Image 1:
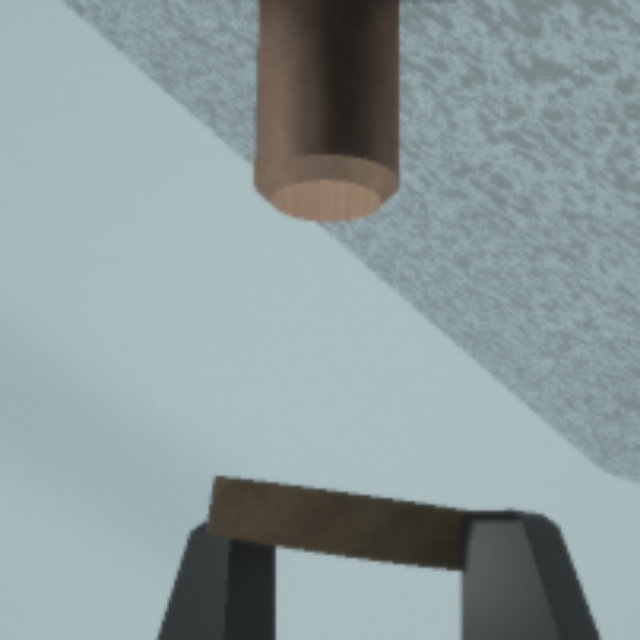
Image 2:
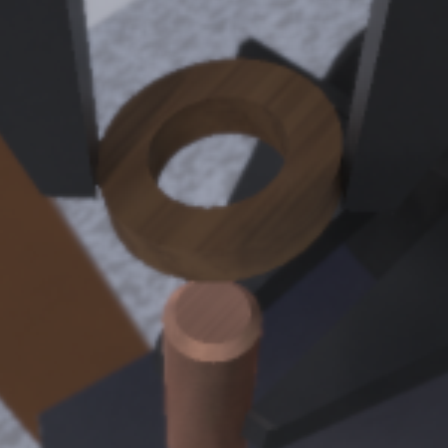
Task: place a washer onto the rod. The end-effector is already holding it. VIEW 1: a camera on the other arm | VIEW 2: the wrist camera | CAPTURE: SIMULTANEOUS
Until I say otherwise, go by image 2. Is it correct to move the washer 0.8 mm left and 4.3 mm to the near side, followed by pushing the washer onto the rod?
Not yet. That move goes the wrong way. Tilt the washer's back end 9 deg right, pivoting on its leading end. Shift the washer 0.8 mm left and 4.3 mm to the far side. Then push it straight on.
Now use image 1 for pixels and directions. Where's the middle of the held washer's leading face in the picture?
[352, 495]
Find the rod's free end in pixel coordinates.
[326, 202]
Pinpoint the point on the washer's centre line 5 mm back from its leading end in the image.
[346, 542]
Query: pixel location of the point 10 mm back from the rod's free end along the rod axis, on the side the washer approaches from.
[324, 288]
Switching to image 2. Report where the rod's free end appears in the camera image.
[212, 311]
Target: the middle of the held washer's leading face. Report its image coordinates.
[223, 186]
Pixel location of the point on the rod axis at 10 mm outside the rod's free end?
[213, 271]
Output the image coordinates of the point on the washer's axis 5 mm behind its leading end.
[218, 156]
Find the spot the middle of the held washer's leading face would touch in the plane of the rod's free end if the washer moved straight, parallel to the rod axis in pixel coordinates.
[216, 334]
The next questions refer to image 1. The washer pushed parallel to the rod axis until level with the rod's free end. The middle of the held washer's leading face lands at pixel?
[355, 212]
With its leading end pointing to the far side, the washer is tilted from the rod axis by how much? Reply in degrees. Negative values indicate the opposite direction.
-5
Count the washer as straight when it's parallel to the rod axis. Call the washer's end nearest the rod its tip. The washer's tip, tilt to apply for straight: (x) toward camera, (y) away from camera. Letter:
y
